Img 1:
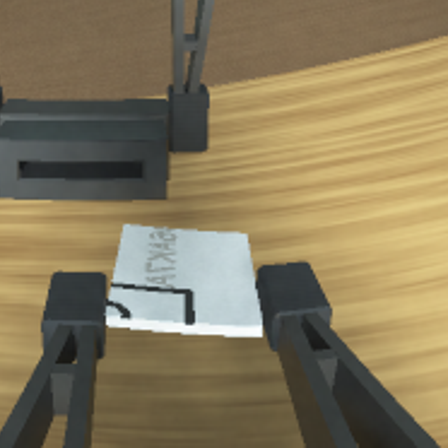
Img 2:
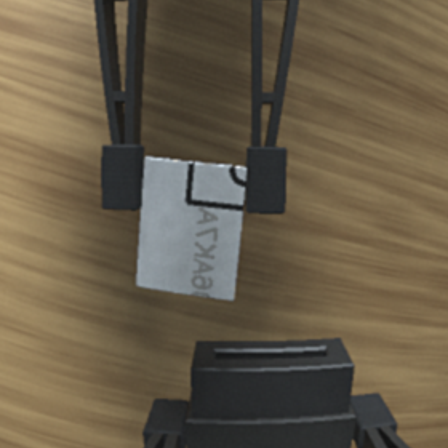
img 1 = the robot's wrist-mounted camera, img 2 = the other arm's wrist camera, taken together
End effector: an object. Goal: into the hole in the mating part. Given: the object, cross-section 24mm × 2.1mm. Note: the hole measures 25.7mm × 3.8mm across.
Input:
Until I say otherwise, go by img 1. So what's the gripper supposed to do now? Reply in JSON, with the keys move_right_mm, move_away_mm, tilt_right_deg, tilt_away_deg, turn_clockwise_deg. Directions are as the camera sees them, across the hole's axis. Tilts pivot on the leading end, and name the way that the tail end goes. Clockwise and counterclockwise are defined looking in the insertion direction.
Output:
{"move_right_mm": -20.4, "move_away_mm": -9.8, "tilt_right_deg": 6, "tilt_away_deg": -1, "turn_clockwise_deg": -6}
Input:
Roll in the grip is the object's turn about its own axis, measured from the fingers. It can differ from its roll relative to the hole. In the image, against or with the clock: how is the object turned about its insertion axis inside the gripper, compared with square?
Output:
with the clock
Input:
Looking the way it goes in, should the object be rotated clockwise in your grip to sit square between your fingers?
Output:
No
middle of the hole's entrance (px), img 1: [80, 171]
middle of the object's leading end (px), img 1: [184, 233]
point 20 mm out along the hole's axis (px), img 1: [74, 212]
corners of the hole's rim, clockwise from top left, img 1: [19, 162], [142, 162], [142, 179], [19, 178]
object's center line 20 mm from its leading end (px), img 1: [184, 288]
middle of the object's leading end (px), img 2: [184, 292]
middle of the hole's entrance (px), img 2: [271, 353]
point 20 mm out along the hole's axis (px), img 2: [273, 273]
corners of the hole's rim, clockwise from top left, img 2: [215, 350], [324, 347], [327, 355], [215, 357]
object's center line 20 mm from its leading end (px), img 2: [191, 213]
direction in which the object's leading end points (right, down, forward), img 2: [-0.09, 1.00, 0.00]
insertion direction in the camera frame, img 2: [0.00, 1.00, 0.02]
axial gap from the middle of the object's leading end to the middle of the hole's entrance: 11.9 mm
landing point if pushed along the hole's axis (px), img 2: [186, 335]
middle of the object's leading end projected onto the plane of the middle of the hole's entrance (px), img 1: [179, 208]
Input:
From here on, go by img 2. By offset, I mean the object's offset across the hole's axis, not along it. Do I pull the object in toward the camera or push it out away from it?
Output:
Pull it in toward the camera, 9.8 mm.
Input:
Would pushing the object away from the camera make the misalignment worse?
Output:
Yes
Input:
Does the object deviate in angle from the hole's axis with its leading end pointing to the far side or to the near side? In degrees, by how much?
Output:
1 deg to the near side
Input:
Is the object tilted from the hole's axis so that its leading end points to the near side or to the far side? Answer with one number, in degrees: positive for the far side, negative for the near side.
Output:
-1
